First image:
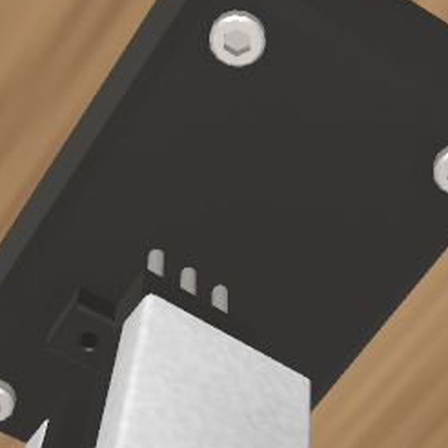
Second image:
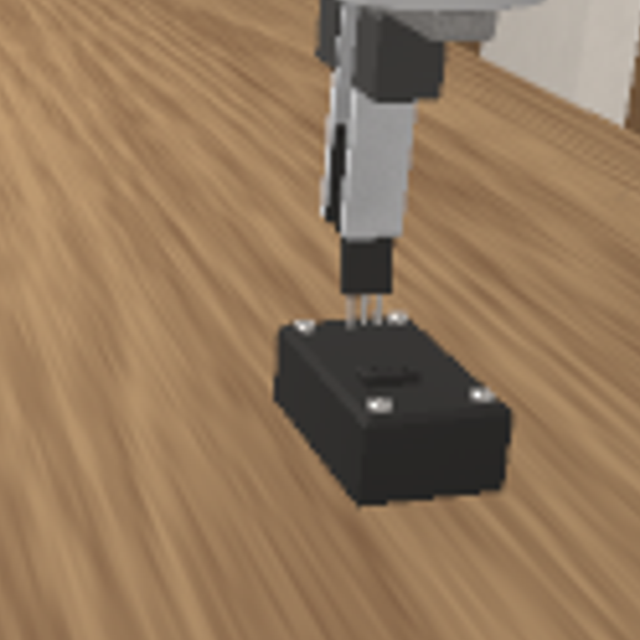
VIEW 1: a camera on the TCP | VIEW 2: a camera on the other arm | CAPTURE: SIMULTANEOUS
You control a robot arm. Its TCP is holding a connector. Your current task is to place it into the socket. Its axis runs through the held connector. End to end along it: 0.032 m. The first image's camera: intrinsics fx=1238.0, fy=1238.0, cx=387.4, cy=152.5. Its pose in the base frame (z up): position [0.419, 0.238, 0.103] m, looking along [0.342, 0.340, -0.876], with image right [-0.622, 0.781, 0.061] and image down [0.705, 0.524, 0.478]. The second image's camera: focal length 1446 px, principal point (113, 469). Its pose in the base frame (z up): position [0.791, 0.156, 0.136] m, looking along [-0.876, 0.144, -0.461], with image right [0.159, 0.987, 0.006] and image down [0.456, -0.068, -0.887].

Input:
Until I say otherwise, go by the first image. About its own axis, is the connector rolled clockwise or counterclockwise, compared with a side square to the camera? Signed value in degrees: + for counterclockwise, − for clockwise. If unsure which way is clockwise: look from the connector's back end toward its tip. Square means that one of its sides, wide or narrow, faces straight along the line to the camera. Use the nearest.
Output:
-32
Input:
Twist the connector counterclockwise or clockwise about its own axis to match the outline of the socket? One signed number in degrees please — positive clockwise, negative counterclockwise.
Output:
-2
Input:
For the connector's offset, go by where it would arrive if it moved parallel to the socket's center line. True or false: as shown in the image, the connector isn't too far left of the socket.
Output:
True
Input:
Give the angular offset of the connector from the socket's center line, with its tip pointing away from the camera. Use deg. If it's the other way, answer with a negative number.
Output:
7
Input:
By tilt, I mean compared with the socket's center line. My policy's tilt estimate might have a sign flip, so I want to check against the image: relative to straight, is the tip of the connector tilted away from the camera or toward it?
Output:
The tip is tilted away from the camera.
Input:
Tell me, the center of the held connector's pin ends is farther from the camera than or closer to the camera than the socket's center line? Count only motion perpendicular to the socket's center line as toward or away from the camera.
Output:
Closer
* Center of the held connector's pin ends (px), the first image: (188, 273)
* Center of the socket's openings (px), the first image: (119, 356)
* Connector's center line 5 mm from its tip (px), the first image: (187, 300)
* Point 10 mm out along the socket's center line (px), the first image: (106, 422)
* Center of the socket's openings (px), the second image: (389, 368)
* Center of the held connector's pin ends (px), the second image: (363, 325)
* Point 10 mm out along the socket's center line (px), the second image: (393, 329)
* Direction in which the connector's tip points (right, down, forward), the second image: [0.02, 0.94, 0.35]
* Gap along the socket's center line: 5.0 mm
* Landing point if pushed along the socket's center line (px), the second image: (362, 344)
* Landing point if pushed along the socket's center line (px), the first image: (192, 244)
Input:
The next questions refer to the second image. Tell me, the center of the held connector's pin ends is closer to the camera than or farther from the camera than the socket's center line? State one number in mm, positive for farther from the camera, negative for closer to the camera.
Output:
13.9
